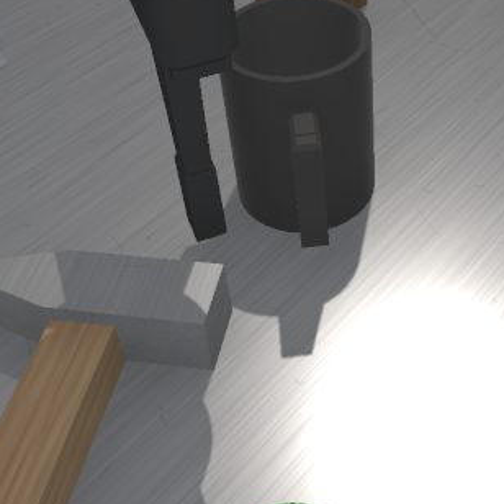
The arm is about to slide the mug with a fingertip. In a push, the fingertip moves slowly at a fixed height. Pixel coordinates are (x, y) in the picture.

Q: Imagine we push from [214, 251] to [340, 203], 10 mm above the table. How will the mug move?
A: It slides, and turns counterclockwise by about 35° (seen from above).
